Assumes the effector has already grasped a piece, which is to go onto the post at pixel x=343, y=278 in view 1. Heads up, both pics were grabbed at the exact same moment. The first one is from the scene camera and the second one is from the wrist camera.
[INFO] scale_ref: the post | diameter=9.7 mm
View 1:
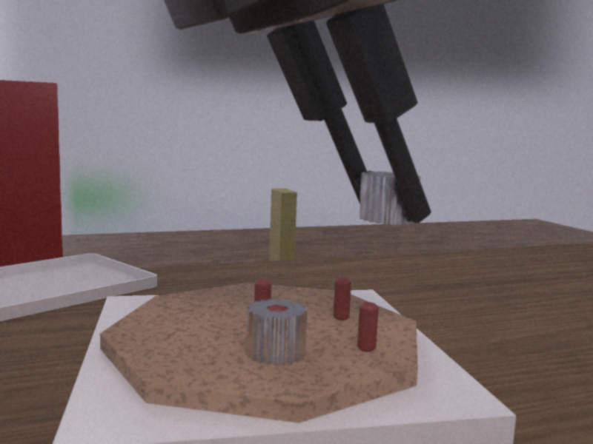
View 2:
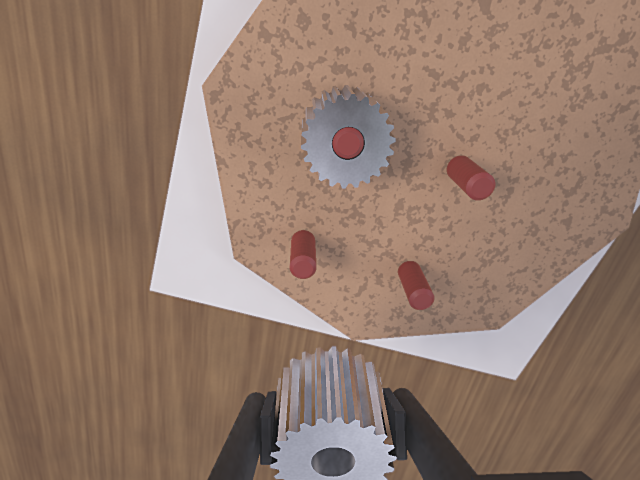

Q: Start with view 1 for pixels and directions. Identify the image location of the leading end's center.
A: (387, 219)
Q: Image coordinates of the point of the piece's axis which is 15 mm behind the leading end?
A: (389, 190)
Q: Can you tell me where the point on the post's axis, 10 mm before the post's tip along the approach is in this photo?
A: (344, 262)
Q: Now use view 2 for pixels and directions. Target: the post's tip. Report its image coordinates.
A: (422, 301)
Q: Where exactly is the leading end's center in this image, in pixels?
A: (329, 387)
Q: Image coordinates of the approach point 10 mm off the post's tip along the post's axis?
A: (429, 318)
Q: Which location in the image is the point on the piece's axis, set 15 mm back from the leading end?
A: (331, 432)
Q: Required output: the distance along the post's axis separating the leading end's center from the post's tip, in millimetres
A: 40.9
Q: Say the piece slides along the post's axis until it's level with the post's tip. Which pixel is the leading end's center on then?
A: (323, 303)
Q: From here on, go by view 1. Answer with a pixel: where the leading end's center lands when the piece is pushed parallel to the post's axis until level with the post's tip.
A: (383, 296)
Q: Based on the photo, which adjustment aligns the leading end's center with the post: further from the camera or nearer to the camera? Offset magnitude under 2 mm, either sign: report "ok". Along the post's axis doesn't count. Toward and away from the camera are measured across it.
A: further
